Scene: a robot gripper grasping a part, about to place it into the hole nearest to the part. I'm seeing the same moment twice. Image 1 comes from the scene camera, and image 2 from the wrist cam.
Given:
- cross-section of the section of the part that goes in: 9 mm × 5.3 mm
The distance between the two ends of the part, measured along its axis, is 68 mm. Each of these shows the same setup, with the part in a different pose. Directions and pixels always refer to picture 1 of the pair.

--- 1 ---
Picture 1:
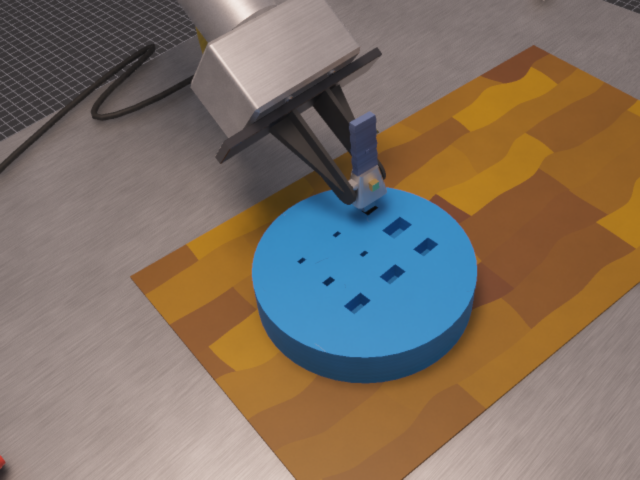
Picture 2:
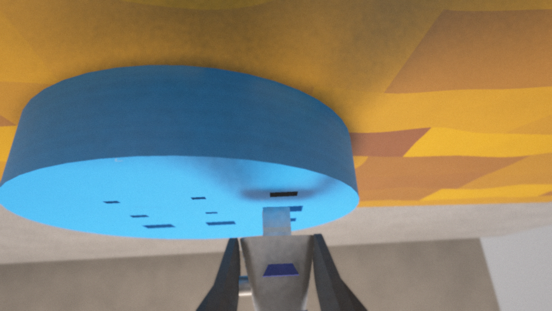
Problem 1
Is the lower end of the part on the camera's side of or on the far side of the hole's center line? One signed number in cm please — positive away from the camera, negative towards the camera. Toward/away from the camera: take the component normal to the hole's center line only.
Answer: -0.26
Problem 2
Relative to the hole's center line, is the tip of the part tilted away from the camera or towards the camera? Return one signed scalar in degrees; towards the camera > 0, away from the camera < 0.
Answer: 1
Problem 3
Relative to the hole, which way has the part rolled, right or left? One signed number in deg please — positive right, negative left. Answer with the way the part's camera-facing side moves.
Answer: -5
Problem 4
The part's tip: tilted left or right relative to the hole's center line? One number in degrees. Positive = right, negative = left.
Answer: 2
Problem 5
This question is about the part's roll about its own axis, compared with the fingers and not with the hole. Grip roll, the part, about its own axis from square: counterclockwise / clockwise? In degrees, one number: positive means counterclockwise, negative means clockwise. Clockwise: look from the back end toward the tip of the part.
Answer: -5
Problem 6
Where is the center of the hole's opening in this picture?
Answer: (369, 209)
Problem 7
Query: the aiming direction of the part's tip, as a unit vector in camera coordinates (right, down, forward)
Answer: [0.08, 0.69, 0.72]
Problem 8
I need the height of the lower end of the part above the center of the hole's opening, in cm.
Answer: 0.48 cm

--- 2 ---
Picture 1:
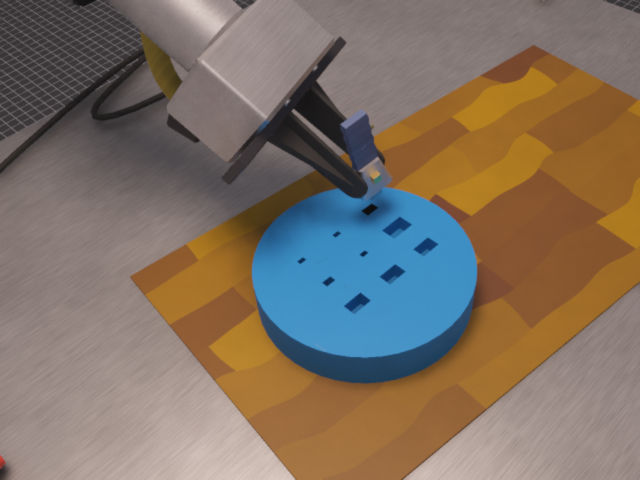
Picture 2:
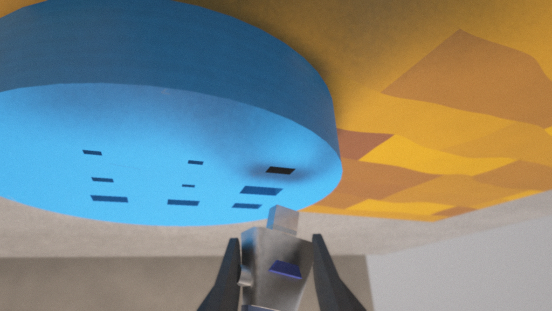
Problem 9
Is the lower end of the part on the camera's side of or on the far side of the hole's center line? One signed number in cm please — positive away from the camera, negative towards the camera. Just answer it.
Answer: -0.04
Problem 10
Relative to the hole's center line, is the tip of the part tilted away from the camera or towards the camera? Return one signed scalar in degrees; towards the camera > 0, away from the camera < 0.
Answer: -8
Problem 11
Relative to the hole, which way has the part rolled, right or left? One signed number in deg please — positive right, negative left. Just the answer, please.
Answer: -8
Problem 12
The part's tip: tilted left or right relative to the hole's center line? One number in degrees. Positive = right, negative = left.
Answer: 10
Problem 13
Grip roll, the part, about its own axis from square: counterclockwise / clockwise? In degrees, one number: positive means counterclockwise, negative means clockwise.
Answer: -29
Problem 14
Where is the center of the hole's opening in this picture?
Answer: (369, 209)
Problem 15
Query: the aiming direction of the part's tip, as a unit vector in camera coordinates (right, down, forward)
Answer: [0.22, 0.55, 0.81]
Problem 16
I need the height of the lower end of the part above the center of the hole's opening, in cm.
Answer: 1.36 cm
